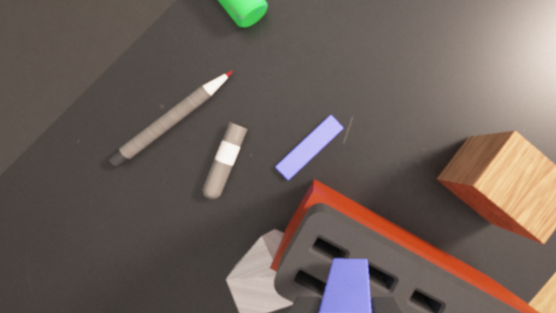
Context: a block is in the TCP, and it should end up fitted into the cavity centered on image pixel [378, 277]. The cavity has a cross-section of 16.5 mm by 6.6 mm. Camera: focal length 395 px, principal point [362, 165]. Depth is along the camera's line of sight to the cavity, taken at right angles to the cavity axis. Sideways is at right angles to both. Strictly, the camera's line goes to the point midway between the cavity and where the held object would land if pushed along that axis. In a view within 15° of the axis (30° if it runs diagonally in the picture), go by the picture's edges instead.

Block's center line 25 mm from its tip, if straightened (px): [355, 281]
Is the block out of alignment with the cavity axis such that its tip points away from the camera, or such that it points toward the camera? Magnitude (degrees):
3° away
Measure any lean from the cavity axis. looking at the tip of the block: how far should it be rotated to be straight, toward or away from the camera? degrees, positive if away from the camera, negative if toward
-3°
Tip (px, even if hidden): [350, 264]
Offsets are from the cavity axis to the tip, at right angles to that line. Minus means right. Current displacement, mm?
10.1 mm
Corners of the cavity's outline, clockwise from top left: [367, 264], [396, 279], [389, 291], [360, 275]
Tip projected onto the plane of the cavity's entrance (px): [348, 260]
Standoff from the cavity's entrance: 8.5 mm
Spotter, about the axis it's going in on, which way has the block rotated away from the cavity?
Counterclockwise
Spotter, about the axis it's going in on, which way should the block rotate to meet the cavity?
Clockwise
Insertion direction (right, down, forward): [-0.11, -0.02, 0.99]
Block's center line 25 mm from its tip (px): [348, 281]
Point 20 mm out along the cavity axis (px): [385, 291]
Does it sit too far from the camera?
No.
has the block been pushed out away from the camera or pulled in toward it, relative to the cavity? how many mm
pulled in toward the camera, 14.1 mm
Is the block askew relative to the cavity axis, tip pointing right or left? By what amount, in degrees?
6° right
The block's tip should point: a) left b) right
a
